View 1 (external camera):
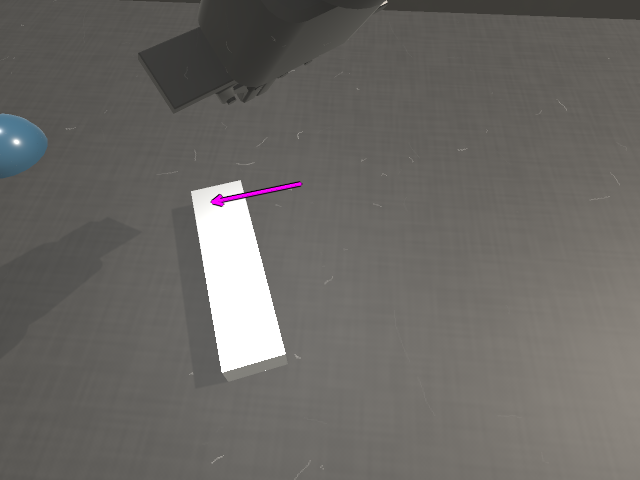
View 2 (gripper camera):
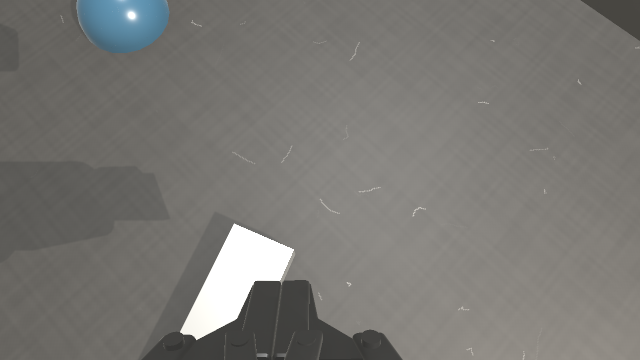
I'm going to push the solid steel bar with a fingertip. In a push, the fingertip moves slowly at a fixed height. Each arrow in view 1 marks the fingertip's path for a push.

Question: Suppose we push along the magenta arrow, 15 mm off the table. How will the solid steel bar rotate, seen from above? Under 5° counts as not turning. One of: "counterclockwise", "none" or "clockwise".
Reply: counterclockwise
